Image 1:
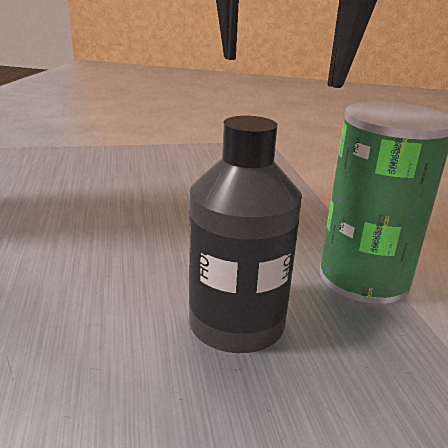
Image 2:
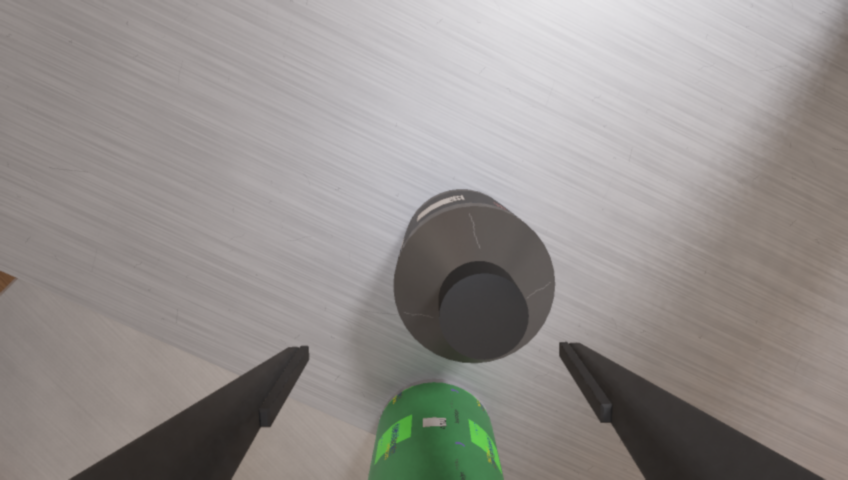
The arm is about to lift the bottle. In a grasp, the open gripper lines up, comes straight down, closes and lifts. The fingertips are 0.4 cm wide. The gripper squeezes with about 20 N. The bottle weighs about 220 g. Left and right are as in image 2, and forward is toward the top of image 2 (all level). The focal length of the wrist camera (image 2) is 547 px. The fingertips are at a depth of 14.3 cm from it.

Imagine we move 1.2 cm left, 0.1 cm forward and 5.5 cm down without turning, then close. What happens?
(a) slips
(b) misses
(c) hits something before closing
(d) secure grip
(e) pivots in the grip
c
